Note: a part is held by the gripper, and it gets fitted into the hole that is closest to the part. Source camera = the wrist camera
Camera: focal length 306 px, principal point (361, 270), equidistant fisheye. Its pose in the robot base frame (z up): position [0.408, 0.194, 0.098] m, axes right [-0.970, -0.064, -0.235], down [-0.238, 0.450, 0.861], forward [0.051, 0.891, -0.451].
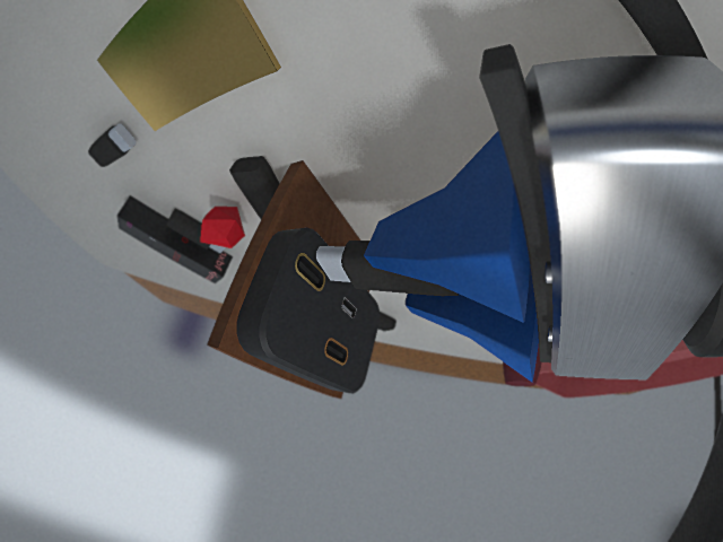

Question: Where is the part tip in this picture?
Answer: (325, 263)
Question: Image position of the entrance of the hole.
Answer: (311, 272)
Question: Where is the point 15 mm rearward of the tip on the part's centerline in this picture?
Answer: (361, 266)
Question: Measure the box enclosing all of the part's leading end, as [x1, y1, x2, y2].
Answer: [315, 246, 334, 280]
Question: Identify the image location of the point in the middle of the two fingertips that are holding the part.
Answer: (395, 270)
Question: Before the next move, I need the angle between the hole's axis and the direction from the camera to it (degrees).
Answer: 52 deg
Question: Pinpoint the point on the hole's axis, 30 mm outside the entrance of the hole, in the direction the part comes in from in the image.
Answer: (382, 272)
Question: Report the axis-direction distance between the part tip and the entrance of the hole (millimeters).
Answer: 5 mm
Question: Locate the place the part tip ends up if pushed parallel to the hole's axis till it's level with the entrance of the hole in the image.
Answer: (316, 264)
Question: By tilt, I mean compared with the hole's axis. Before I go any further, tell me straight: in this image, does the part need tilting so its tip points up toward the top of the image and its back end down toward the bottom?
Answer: No
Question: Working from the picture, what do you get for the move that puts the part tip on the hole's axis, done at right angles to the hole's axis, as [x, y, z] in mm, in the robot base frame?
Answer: [0.5, -0.9, 4.5]
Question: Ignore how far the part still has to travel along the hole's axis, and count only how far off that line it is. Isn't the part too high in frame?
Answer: Yes
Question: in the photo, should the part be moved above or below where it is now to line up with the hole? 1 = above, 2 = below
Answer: 2
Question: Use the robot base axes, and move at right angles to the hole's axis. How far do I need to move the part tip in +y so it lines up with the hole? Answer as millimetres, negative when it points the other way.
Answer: -1
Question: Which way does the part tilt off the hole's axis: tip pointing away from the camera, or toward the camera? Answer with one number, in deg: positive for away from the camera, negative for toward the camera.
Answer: -6
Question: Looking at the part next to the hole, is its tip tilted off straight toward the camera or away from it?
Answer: Its tip is tilted off toward the camera.
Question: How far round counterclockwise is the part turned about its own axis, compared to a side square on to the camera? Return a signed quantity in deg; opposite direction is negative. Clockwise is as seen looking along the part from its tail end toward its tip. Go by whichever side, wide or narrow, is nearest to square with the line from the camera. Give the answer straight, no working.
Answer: -34
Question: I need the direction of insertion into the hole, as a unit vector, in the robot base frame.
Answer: [0.88, 0.48, 0.00]
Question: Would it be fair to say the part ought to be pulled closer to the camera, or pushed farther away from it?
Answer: pulled
